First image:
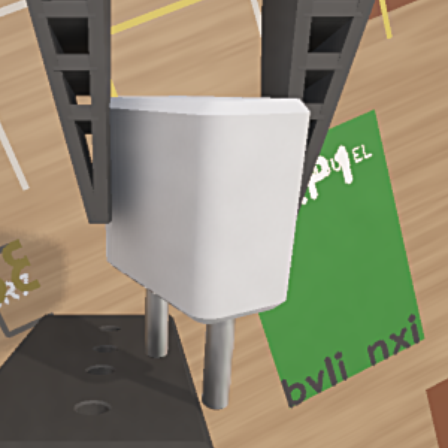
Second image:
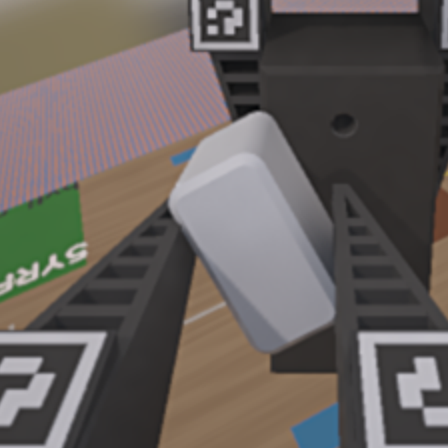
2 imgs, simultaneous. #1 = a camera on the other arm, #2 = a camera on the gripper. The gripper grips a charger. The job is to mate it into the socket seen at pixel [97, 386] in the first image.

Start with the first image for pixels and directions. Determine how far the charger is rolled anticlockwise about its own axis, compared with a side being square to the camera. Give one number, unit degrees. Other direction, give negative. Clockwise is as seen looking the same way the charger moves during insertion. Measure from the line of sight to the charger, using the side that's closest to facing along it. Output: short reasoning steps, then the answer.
Across its tip, its midline runs from (173, 379) to (192, 374)
Square to the camera, that would run from (171, 376) to (194, 377)
So it's rolled about 34° anticlockwise
=> 34
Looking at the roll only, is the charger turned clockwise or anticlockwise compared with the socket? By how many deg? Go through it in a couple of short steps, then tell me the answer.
Across its tip, its midline runs from (173, 379) to (192, 374)
Matched to the socket, that would run from (171, 377) to (194, 377)
So it's rolled about 28° anticlockwise
=> Anticlockwise, 28°
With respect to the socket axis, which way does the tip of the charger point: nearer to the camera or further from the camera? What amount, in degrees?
Further, 12°
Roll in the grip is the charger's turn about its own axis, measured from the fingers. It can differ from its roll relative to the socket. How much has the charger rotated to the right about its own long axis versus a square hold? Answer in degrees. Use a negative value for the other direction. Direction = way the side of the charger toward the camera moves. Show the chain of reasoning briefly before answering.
Across its tip, its midline runs from (173, 379) to (192, 374)
Square in the fingers, that would run from (171, 377) to (194, 377)
So it's rolled about 28° to the right
=> 28
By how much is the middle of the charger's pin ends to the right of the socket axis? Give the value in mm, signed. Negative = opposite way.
15.4
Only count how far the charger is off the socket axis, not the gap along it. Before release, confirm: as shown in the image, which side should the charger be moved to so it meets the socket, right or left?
Left
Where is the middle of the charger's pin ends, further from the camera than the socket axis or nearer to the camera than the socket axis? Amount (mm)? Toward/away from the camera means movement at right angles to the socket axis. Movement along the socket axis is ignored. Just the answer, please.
Nearer, 0.9 mm
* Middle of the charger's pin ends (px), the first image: (183, 377)
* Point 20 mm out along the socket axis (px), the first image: (95, 277)
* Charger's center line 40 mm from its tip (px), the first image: (192, 140)
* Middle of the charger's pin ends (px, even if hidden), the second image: (274, 164)
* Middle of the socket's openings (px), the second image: (343, 162)
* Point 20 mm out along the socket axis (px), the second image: (347, 214)
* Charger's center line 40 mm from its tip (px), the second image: (259, 243)
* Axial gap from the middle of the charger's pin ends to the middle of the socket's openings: 2.2 mm
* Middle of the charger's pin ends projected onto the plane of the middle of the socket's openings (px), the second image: (274, 158)
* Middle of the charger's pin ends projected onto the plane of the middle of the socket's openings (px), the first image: (182, 388)
